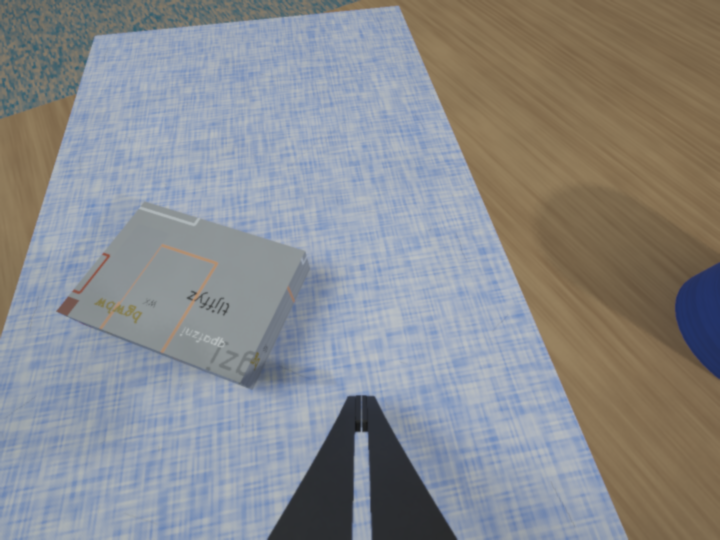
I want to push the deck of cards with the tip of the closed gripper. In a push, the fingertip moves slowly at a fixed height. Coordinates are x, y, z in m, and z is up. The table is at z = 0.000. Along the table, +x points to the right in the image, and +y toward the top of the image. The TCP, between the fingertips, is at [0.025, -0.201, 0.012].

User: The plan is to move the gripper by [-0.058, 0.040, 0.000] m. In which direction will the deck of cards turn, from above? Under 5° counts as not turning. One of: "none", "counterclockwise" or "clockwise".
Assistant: none
